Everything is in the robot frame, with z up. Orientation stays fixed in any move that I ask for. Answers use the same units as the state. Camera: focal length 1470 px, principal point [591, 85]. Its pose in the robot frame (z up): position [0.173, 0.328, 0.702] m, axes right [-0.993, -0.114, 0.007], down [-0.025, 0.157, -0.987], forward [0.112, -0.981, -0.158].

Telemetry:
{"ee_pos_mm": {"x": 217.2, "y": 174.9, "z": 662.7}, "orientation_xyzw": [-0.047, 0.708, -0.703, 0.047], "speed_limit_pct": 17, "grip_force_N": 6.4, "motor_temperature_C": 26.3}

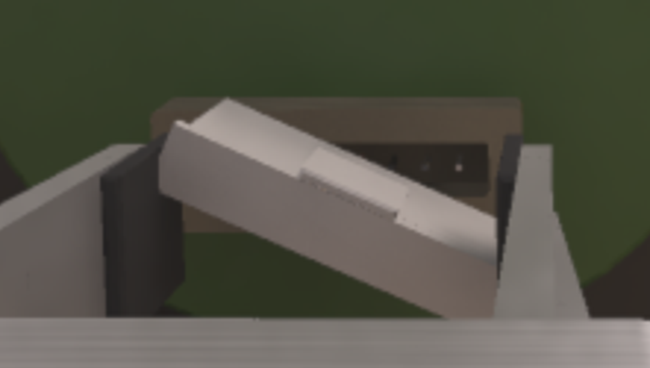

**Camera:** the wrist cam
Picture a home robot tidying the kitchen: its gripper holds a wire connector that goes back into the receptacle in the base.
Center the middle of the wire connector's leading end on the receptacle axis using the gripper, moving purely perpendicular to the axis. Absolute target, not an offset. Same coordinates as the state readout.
{"x": 220.5, "y": 175.5, "z": 662.6}
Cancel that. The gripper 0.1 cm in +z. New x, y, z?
{"x": 217.2, "y": 174.9, "z": 663.7}
